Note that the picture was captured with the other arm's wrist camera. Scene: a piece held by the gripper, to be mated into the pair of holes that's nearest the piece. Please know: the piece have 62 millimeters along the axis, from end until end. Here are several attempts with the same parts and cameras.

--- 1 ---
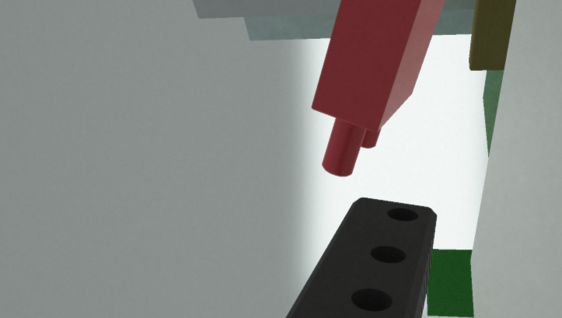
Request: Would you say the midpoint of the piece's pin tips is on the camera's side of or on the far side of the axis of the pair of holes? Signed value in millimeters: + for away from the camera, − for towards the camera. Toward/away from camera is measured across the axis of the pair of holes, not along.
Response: 1
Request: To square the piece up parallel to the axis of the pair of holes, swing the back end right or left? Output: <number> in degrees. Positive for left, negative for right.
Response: 13
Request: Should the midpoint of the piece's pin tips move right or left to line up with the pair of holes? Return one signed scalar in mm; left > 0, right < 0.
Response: -13
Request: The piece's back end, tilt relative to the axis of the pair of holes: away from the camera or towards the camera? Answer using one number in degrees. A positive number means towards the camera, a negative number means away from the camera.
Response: 1
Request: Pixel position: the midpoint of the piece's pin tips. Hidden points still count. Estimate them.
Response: (350,156)
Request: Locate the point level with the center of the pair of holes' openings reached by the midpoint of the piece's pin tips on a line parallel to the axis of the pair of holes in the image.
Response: (345,225)

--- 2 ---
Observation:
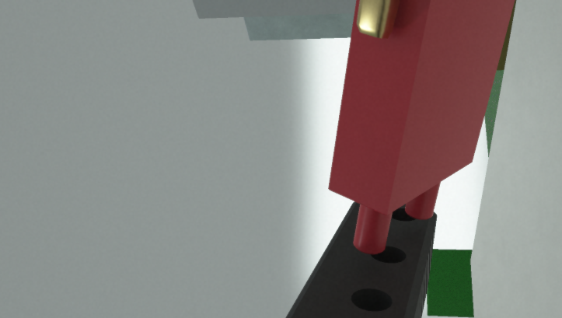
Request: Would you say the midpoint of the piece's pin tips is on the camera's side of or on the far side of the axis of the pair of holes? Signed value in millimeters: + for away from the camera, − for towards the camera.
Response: -6
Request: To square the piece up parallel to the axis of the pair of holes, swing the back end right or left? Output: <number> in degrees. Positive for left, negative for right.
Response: 5
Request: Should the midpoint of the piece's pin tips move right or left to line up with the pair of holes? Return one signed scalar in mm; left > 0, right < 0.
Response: 0
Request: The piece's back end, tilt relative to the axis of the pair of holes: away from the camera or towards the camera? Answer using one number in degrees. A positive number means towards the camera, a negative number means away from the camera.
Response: 3
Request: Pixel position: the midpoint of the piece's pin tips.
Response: (395,229)
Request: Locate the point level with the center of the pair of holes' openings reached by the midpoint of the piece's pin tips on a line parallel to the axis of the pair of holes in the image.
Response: (393,243)

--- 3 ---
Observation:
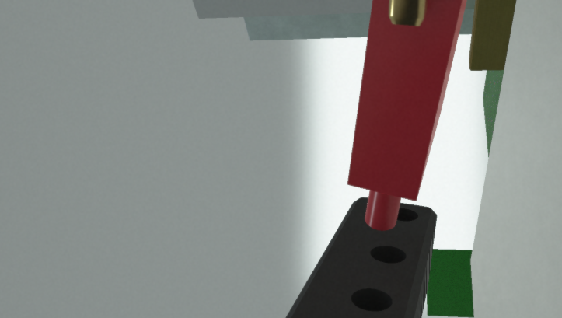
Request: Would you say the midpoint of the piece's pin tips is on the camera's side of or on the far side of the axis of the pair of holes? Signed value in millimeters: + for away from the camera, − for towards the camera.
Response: 0
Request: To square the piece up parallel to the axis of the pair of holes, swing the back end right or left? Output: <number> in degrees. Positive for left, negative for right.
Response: 4
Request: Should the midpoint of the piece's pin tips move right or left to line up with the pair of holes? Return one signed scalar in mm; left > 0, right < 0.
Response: -2
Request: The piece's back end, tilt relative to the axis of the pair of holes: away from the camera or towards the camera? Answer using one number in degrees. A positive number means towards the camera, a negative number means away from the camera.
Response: 13
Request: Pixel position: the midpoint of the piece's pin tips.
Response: (389,194)
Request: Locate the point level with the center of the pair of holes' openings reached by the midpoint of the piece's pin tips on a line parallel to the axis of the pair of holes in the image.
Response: (386,231)

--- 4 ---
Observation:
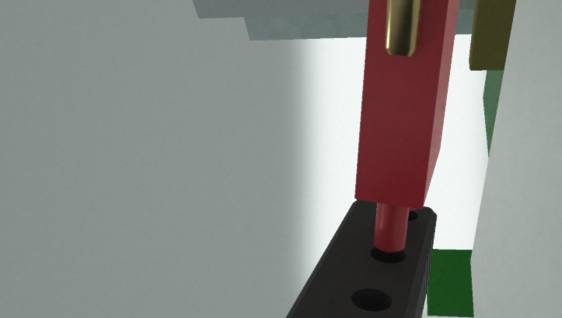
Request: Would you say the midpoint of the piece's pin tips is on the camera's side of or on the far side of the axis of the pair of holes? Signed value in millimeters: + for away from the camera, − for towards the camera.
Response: 0
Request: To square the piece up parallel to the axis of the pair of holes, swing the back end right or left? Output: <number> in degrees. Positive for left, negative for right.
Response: 0
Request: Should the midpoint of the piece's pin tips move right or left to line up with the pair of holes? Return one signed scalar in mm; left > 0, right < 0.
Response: 0
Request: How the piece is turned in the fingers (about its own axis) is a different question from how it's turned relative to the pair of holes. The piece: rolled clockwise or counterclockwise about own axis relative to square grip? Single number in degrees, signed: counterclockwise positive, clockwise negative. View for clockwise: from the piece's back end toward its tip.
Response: 0
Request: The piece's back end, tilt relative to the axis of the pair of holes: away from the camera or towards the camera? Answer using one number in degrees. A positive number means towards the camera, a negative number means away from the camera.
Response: 0
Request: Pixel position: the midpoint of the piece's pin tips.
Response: (396,225)
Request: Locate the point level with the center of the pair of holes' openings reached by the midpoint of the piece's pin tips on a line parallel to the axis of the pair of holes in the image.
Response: (395,232)

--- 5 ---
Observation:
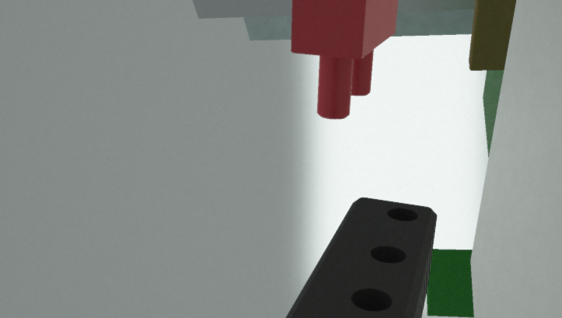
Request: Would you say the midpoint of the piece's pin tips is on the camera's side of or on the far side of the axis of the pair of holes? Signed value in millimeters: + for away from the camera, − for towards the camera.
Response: 3
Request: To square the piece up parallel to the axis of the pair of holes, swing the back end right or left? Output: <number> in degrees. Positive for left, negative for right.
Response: 0
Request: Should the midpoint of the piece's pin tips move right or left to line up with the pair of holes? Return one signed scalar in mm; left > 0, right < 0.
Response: -15
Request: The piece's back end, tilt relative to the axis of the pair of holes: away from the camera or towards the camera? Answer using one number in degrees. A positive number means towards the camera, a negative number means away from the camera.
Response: 0
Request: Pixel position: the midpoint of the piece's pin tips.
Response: (345,103)
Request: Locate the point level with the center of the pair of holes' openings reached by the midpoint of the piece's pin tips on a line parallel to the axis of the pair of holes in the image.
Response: (337,222)
